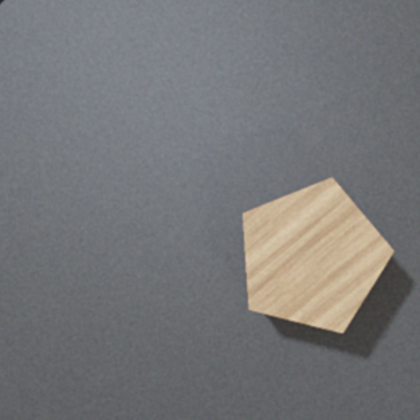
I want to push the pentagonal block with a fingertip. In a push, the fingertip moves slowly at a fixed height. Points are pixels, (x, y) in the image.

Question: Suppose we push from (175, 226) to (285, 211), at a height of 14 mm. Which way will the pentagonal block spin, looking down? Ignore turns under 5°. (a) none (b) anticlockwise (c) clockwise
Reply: c

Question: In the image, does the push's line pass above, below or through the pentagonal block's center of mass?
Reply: Above it

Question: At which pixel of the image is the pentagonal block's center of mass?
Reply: (314, 259)

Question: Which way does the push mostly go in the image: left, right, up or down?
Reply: right
